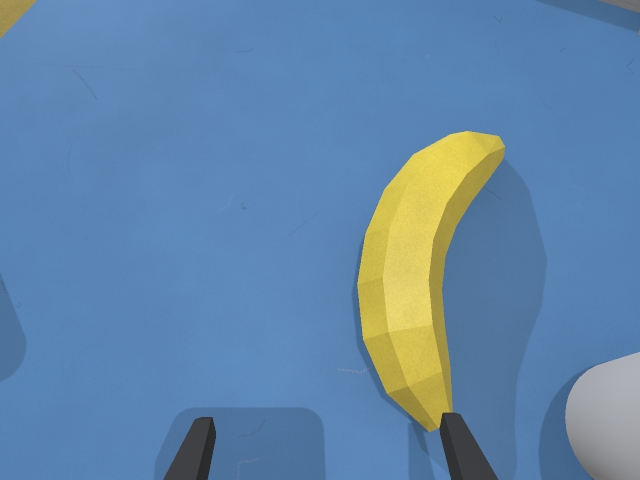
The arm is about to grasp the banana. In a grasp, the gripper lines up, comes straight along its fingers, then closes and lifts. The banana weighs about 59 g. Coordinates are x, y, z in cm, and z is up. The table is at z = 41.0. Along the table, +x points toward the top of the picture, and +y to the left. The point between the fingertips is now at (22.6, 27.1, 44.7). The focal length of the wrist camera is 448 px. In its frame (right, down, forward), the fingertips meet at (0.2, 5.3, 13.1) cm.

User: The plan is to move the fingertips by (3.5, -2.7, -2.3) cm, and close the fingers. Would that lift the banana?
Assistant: Yes.

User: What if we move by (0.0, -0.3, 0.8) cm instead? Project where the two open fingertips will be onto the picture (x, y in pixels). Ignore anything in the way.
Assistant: (217, 427) and (457, 422)

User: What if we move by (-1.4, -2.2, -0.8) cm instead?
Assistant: (289, 471) and (510, 467)

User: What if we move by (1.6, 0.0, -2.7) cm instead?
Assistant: (235, 371) and (418, 367)

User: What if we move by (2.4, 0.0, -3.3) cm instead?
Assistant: (239, 350) and (414, 346)
